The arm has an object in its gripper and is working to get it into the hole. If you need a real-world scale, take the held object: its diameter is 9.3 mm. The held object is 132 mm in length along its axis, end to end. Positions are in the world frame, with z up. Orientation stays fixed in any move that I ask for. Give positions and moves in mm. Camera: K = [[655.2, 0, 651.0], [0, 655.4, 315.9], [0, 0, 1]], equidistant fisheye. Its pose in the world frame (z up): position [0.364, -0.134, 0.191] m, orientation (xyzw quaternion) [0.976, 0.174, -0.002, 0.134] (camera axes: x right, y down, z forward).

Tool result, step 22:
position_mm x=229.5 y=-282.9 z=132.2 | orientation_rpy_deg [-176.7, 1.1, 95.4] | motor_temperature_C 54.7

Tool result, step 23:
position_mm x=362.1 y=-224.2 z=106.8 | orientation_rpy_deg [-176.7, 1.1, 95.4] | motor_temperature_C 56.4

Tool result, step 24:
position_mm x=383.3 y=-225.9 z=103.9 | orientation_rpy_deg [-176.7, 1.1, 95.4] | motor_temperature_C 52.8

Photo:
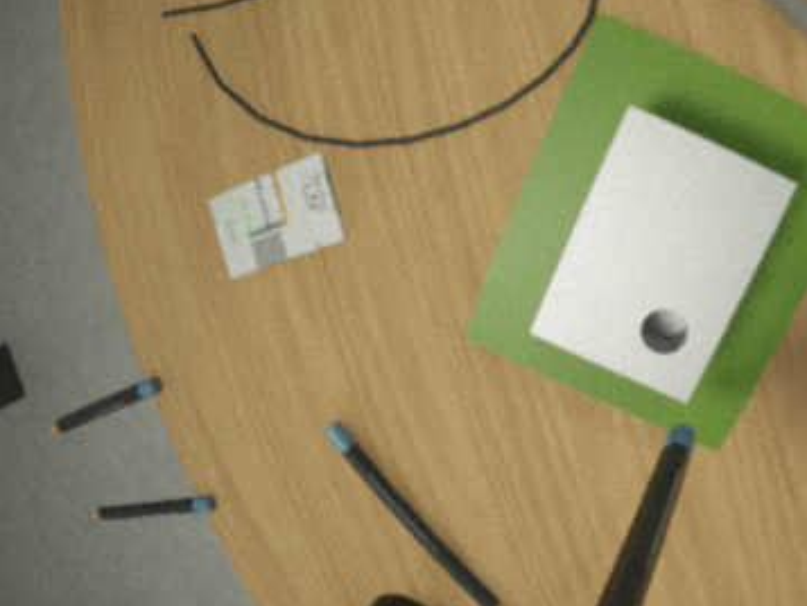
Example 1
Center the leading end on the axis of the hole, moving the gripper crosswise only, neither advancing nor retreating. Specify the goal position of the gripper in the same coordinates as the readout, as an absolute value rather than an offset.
x=365.7 y=-195.8 z=103.9

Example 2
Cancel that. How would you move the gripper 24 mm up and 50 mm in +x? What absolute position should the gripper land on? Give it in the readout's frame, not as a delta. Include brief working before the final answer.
Now at x=383.3 y=-225.9 z=103.9
Move by x=50.0 y=0.0 z=24.0
x: 383.3 + 50.0 = 433.3
y: -225.9 + 0.0 = -225.9
z: 103.9 + 24.0 = 127.9
Final answer: x=433.3 y=-225.9 z=127.9
